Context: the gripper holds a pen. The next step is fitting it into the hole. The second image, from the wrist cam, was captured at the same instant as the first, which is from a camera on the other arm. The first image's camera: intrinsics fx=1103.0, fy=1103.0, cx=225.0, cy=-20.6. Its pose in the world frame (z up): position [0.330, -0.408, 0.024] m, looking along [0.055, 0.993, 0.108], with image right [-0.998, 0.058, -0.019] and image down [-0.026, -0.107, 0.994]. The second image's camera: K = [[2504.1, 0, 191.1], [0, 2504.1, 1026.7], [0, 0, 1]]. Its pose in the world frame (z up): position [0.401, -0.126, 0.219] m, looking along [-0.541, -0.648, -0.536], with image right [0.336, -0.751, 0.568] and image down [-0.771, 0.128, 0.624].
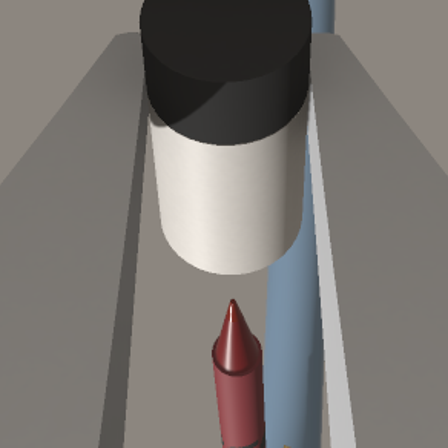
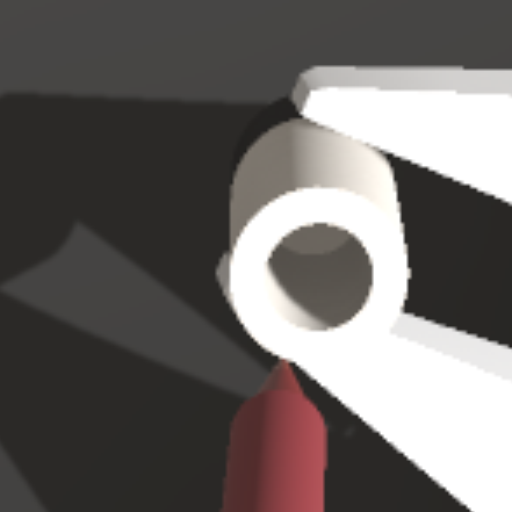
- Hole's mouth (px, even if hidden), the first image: (231, 211)
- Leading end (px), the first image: (232, 301)
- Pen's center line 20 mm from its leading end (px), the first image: (238, 367)
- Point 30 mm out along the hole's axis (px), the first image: (235, 341)
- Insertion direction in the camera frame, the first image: [-0.02, -0.72, -0.70]
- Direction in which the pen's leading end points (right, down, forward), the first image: [-0.04, -0.69, -0.72]
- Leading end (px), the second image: (283, 363)
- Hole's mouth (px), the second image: (318, 277)
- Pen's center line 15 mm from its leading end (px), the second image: (278, 435)
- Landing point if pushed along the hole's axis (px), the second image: (279, 257)
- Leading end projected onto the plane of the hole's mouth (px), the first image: (229, 182)

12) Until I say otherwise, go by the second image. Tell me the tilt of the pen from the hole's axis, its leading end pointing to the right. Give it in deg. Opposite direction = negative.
2

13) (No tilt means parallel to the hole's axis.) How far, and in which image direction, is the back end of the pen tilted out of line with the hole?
2° to the left

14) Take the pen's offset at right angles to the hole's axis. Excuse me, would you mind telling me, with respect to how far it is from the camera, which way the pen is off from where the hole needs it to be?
Too near the camera

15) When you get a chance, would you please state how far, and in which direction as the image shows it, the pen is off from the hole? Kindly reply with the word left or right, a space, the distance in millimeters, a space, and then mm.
left 3.4 mm
